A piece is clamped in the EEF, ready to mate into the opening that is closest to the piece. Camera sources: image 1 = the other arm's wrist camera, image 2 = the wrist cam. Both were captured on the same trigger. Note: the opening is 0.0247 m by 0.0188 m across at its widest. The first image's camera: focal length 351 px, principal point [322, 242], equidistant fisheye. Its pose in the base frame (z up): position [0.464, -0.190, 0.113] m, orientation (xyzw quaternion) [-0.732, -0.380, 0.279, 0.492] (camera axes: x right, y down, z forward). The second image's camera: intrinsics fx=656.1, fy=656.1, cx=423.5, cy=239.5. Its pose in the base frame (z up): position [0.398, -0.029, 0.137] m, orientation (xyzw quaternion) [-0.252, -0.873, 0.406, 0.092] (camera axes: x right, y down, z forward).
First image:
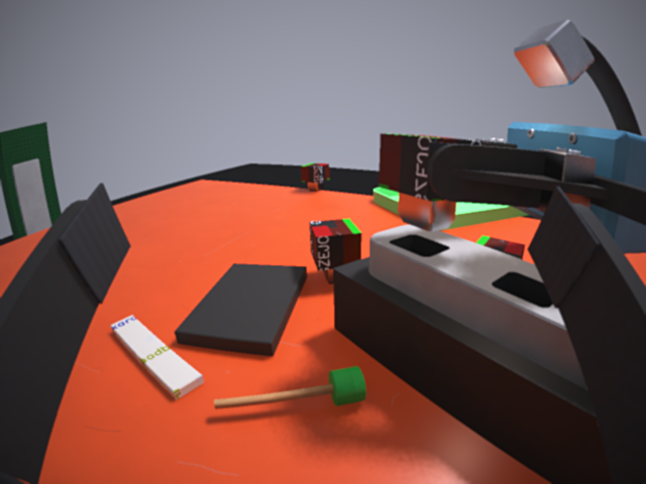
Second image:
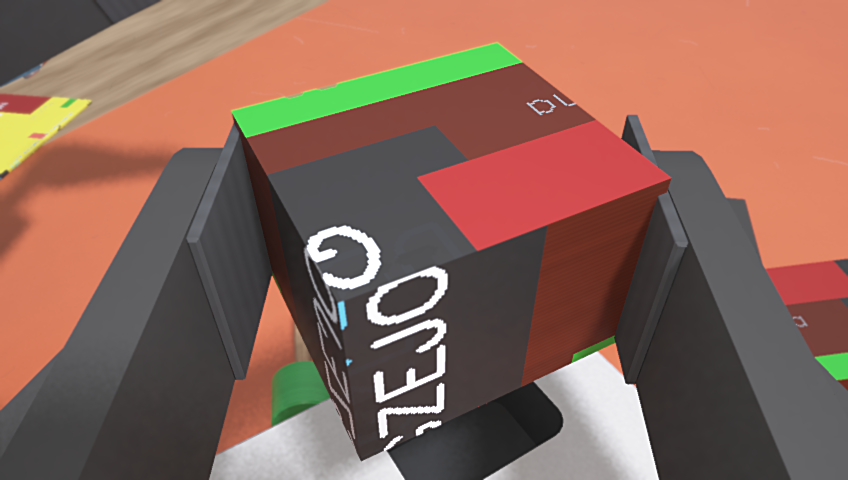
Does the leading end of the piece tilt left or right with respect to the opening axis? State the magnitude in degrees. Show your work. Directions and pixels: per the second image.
Leading end at [434, 375]
30 mm back along its center line: [435, 204]
If it were straight, that would be at [425, 197]
The difference has a component of 10.8 px right
At about 9.63 px/mm, that's 10.8 / 9.63 = 1.1 mm
Its top leans asin(1.1 / 30) = 2° that way, so its leading end points left
Answer: 2° left

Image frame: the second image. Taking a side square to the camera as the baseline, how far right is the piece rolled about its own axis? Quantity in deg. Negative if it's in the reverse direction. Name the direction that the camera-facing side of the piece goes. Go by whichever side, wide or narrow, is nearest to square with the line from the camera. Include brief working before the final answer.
Across its leading end, its midline runs from [374, 401] to [490, 351]
Square to the camera, that would run from [369, 374] to [500, 376]
So it's rolled about 28° right
Answer: +28

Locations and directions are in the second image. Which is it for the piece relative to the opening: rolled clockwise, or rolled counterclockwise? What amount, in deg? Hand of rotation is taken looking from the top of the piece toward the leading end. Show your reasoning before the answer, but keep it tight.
Across its leading end, its midline runs from [374, 401] to [490, 351]
Matched to the opening, that would run from [376, 405] to [488, 348]
So it's rolled about 4° clockwise
Answer: 4° clockwise

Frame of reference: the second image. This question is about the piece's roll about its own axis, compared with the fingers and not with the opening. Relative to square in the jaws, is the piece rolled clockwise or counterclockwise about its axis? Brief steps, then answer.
Across its leading end, its midline runs from [374, 401] to [490, 351]
Square in the fingers, that would run from [369, 374] to [500, 376]
So it's rolled about 28° counterclockwise
Answer: Counterclockwise

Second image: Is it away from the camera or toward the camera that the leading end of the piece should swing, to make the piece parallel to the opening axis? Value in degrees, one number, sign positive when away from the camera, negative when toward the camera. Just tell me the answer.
-3

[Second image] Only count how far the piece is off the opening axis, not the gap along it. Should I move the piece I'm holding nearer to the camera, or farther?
I should move it farther.

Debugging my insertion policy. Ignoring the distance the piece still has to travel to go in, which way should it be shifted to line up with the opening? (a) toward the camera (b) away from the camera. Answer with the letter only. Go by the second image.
b

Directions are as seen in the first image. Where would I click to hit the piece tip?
[425, 224]

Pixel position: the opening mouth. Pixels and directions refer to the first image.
[419, 244]

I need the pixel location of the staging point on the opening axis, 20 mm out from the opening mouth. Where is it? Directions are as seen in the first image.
[421, 202]

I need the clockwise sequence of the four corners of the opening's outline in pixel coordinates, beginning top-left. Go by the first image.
[385, 241], [413, 233], [453, 247], [426, 258]

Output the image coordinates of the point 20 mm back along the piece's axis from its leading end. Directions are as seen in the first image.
[429, 178]

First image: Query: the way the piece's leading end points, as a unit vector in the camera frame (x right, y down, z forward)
[-0.01, 0.95, 0.32]

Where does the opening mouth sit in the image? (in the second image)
[465, 417]

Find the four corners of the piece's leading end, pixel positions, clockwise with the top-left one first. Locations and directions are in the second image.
[355, 365], [467, 319], [515, 385], [395, 441]

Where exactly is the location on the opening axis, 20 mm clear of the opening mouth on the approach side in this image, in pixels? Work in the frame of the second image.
[465, 325]

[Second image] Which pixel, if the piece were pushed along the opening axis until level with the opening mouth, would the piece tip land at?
[436, 422]

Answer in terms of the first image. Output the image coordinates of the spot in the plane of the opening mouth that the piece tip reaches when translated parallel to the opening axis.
[423, 248]

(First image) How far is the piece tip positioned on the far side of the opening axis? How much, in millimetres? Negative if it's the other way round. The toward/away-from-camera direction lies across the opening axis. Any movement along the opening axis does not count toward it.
-3.7

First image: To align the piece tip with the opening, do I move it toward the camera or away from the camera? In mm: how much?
3.7 mm away
